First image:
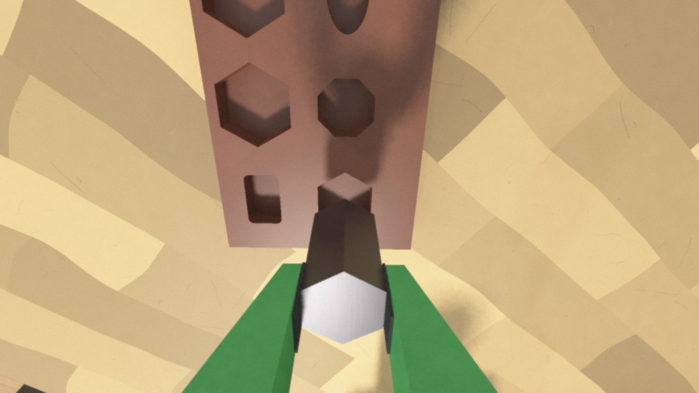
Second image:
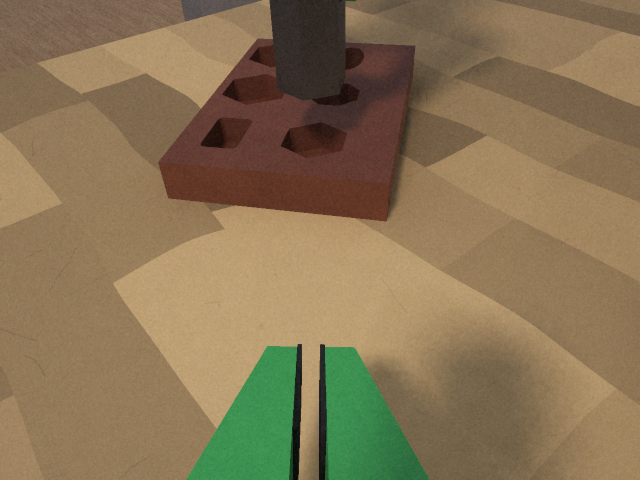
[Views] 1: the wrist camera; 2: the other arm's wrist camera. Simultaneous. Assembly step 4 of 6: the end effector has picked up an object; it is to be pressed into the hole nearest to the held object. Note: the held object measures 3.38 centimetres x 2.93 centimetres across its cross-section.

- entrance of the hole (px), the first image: [344, 201]
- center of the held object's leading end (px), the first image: [344, 228]
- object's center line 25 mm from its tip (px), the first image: [343, 258]
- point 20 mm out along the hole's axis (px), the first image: [344, 218]
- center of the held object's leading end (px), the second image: [311, 84]
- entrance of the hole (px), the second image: [314, 139]
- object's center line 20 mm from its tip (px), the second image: [310, 42]
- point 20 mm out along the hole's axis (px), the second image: [312, 103]
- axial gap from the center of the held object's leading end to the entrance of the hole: 30.0 mm
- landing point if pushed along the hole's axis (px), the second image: [314, 139]
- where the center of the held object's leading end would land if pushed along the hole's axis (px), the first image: [344, 202]
